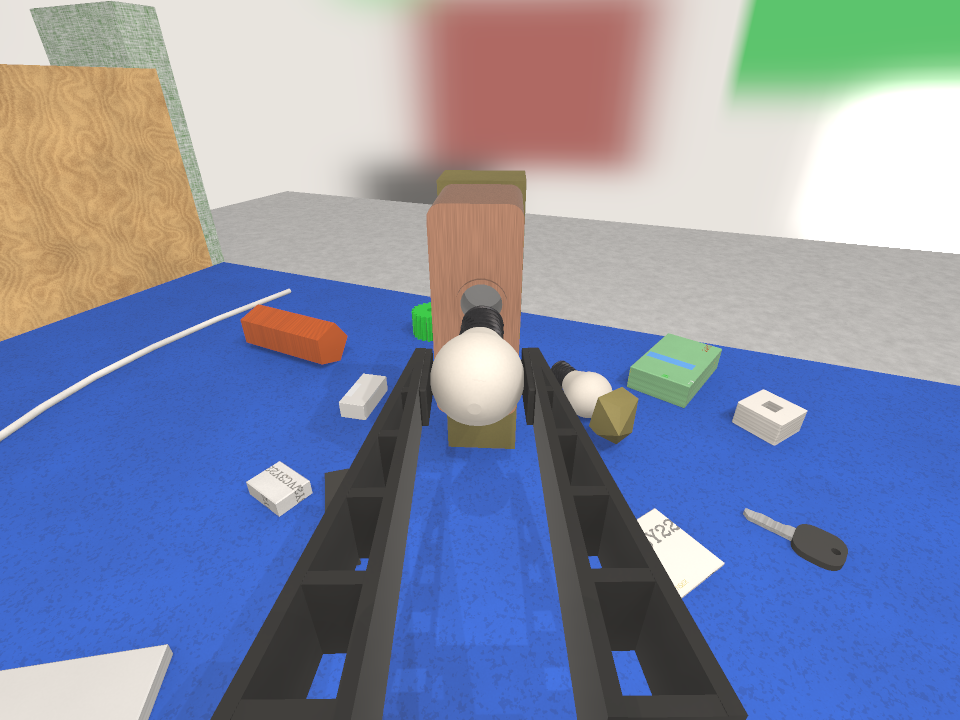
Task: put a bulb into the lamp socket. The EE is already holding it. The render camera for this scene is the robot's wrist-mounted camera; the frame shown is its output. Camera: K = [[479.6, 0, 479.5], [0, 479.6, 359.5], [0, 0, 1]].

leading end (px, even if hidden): [482, 323]
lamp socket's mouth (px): [481, 304]
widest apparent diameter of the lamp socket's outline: 42 px
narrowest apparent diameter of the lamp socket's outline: 38 px
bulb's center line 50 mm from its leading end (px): [474, 404]
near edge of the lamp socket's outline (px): [483, 284]
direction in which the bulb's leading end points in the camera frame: [0.05, -0.57, 0.82]
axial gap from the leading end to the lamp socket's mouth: 1.8 cm
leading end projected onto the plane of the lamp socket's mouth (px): [485, 305]
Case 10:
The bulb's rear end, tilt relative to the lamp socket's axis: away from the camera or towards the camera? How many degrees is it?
away, 5 deg
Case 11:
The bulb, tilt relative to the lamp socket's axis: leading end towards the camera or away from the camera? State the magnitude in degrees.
towards, 5 deg
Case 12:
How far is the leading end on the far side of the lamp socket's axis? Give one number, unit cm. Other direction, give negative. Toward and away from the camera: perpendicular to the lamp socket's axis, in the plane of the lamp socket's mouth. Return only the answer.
0.0
